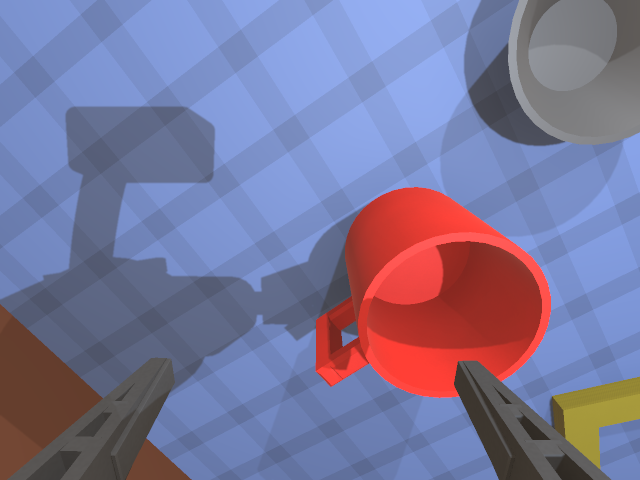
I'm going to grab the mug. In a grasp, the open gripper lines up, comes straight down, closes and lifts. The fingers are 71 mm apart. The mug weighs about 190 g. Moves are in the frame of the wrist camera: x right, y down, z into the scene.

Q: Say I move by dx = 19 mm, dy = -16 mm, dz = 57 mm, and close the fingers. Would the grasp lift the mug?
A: Yes
